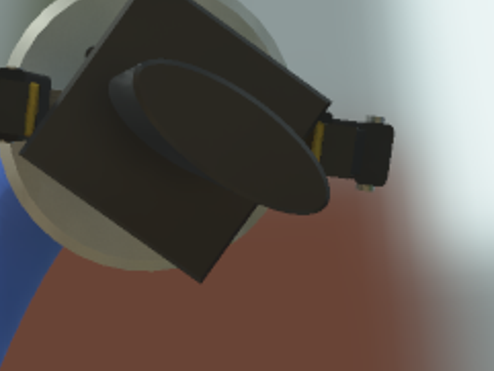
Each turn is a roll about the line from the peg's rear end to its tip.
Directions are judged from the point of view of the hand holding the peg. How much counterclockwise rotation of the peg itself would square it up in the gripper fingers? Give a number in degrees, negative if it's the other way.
-28
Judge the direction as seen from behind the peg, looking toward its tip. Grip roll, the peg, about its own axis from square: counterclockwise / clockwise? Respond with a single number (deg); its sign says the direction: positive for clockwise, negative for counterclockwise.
-28
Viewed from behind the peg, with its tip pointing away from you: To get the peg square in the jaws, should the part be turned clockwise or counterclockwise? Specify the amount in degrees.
clockwise, 28°
